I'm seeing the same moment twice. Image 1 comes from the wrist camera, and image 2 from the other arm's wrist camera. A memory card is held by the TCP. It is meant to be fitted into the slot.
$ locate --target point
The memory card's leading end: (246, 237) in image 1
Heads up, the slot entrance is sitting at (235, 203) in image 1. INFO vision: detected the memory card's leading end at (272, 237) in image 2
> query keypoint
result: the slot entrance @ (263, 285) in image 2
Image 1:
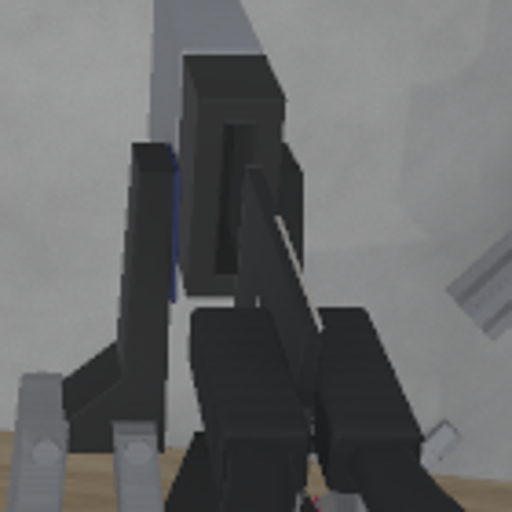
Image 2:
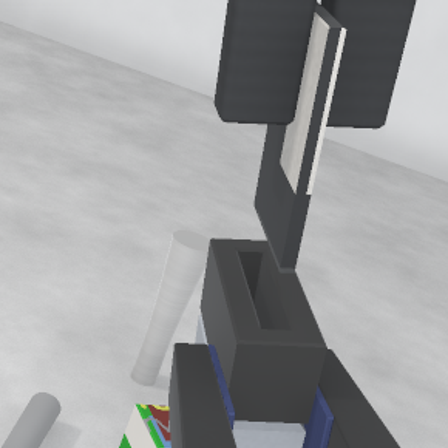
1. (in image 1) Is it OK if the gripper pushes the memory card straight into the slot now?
Yes. It's lined up and straight, so guide it straight in.
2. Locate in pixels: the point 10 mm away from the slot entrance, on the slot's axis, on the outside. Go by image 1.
(249, 246)
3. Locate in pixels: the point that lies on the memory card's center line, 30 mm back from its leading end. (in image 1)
(300, 401)
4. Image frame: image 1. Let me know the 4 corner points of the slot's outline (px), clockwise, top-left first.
(226, 125), (256, 125), (243, 277), (215, 277)
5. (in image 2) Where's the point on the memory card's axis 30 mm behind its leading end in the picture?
(313, 23)
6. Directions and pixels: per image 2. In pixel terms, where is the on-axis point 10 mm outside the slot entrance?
(274, 225)
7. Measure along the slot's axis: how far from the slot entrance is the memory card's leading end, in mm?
8.1 mm
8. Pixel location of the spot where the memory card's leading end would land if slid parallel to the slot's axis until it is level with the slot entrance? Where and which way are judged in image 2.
(263, 285)
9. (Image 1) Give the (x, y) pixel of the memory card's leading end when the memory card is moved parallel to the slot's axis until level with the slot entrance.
(235, 203)
